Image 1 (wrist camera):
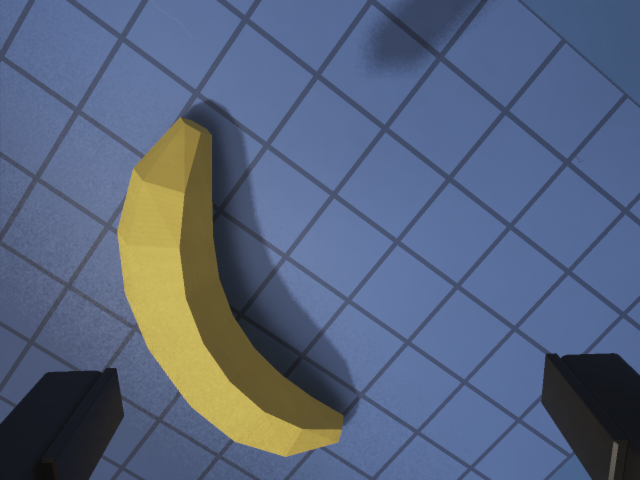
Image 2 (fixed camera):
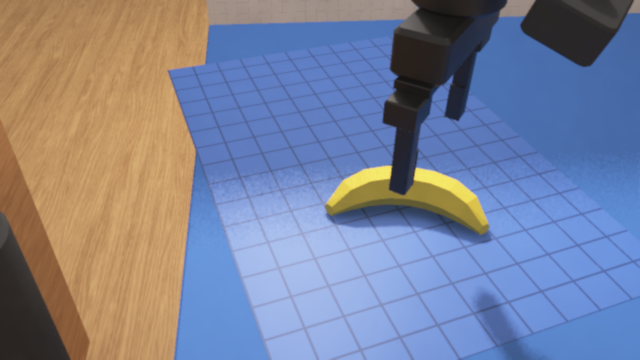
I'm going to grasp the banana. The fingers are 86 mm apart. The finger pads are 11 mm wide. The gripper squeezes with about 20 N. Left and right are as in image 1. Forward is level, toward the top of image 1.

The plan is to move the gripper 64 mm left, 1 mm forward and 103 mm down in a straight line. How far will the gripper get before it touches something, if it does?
About 114 mm
